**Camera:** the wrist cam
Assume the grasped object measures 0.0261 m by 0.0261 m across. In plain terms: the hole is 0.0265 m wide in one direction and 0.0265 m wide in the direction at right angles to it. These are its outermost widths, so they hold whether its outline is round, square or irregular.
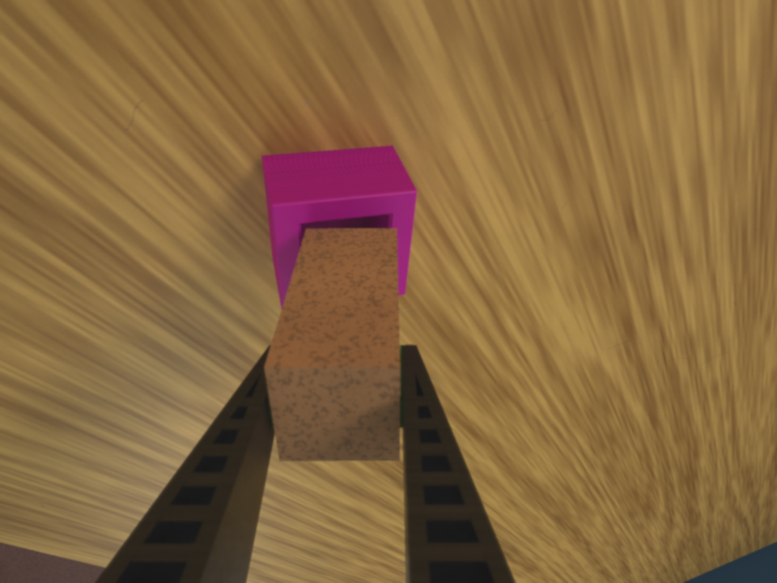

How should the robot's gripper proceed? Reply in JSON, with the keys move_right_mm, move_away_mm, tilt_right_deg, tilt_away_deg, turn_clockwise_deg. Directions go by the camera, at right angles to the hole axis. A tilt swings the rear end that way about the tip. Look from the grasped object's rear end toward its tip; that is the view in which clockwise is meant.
{"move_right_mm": -0.9, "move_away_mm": 0.9, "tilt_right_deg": 12, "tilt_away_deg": 16, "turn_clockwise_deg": 3}
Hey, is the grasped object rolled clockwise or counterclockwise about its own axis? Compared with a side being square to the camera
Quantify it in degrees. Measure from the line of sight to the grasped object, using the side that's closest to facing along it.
Counterclockwise, 8°
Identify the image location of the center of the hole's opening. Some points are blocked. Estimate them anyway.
(346, 255)
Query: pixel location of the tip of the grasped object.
(353, 268)
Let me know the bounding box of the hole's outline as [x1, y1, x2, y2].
[301, 216, 390, 292]
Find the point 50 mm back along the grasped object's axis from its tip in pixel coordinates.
(340, 378)
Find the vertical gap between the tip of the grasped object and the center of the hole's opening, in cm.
0.7 cm
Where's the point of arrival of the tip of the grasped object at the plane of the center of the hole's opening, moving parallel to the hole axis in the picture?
(348, 252)
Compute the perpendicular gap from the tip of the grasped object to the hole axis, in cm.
0.1 cm
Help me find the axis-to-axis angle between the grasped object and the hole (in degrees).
20°
